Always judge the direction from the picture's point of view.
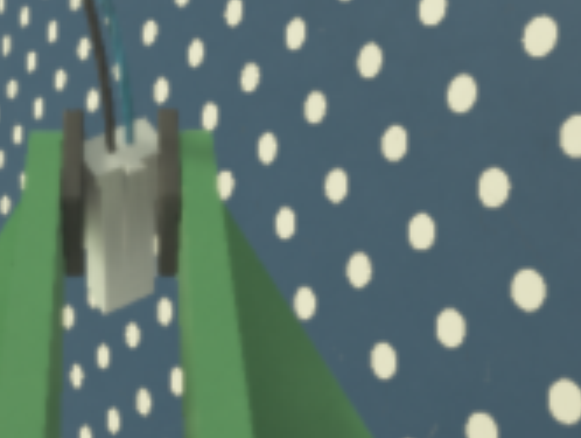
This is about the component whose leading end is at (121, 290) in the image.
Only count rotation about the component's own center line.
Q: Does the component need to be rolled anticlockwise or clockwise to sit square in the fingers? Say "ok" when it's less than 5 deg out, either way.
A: Clockwise
